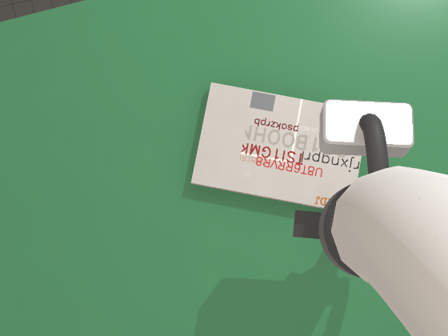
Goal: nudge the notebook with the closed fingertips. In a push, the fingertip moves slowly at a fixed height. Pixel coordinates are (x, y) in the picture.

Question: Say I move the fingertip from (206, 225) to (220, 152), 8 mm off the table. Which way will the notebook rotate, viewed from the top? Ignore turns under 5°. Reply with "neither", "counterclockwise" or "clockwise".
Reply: clockwise
